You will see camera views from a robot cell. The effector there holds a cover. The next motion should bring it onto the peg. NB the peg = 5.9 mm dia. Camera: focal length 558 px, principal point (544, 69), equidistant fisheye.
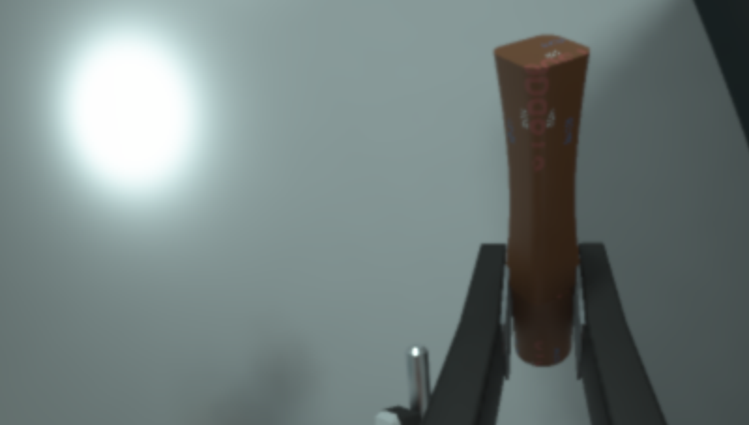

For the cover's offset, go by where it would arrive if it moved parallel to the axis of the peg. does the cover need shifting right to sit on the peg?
no
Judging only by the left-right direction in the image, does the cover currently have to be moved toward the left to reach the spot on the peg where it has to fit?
Yes
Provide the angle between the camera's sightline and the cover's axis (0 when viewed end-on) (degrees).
39
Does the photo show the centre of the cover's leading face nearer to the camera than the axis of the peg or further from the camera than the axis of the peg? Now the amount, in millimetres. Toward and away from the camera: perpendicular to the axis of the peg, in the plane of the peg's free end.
11.6 mm nearer
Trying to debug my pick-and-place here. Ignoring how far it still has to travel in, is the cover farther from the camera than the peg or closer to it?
Closer
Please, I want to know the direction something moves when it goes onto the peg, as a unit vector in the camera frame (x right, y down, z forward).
[0.03, 0.99, -0.14]
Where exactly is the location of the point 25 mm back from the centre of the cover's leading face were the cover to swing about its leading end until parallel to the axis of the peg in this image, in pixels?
(539, 239)
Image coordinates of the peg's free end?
(416, 346)
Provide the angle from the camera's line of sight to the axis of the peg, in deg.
70
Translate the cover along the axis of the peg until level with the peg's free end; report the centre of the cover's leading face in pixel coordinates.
(543, 358)
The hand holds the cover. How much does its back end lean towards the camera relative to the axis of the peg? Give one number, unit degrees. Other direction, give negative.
30
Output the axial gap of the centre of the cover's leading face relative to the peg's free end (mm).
3.2
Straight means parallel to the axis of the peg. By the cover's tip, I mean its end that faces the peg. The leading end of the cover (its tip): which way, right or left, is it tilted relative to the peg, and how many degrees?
Right, 3°
